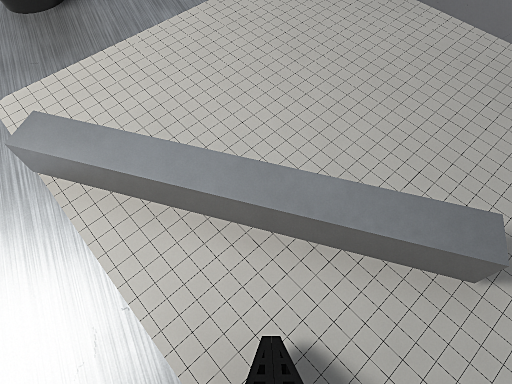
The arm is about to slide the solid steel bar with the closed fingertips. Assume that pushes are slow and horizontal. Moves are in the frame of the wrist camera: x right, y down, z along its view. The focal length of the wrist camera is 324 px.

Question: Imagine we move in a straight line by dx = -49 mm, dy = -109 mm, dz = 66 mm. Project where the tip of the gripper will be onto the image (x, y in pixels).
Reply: [188, 125]

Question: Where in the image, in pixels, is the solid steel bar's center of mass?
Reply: [236, 190]

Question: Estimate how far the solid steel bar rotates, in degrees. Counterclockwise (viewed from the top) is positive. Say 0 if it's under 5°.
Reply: -18

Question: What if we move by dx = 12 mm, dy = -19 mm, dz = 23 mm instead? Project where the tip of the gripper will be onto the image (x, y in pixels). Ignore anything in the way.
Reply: [292, 288]

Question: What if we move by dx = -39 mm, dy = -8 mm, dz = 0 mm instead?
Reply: [179, 328]

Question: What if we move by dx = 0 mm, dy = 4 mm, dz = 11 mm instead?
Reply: [269, 344]

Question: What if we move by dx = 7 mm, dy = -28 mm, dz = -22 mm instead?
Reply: [293, 299]

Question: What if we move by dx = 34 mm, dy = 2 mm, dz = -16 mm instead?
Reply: [362, 371]
